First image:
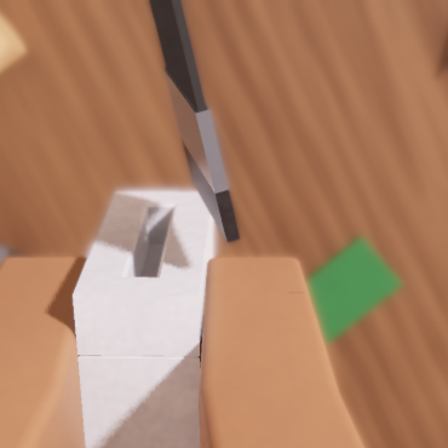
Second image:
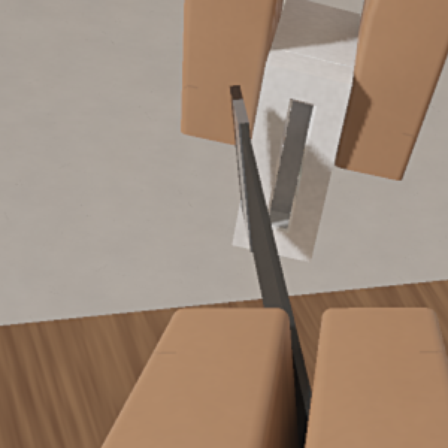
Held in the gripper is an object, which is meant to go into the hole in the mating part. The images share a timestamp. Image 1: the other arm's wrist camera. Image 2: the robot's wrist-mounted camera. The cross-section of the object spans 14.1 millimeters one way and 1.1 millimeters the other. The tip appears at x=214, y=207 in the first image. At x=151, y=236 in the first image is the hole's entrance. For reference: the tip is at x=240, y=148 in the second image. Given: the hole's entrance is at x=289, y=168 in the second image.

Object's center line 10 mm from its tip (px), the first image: x=184, y=86
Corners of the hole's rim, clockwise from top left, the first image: x=147, y=203, x=173, y=204, x=156, y=275, x=125, y=275
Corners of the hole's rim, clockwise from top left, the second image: x=292, y=101, x=313, y=106, x=287, y=230, x=266, y=225
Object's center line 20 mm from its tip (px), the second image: x=260, y=236
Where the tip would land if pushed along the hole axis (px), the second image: x=245, y=135
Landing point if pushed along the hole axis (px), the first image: x=214, y=249

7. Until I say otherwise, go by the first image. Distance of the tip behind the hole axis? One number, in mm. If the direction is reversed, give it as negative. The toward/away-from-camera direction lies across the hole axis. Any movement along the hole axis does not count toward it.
-3.1

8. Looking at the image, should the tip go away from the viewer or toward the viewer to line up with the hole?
Away

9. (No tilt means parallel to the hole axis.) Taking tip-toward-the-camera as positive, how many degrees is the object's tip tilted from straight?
-2 degrees

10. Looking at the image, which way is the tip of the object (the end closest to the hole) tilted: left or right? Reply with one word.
right

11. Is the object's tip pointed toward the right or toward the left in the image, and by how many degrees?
Toward the right, 12°

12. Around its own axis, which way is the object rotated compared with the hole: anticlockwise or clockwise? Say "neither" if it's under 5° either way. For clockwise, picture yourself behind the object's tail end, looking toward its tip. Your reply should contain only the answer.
Anticlockwise

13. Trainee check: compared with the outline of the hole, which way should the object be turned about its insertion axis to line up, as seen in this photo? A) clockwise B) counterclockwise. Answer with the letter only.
A
